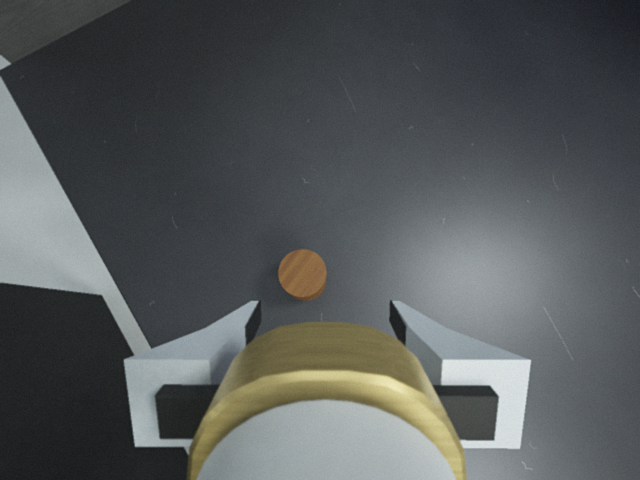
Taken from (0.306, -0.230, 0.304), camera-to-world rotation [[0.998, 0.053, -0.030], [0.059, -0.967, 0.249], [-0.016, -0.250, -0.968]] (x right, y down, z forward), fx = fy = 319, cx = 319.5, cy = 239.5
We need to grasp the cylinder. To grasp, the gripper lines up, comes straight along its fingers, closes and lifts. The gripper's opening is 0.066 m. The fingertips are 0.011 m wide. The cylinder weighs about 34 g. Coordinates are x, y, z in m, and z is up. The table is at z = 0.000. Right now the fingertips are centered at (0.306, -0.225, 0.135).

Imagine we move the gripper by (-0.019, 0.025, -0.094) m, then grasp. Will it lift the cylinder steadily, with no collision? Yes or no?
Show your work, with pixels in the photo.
Open fingertips: (263, 282) and (343, 282)
Their height above the table: 0.041 m
Way in: clear.
The fingers overlap it by 0.010 m from their tips.
Width at the pads: 0.038 m
Once gripped, the pads press on it about 5° from head-on.
Weight: about 34 g
Center of mass: (304, 276)
The pads can hold that.
Answer: Yes
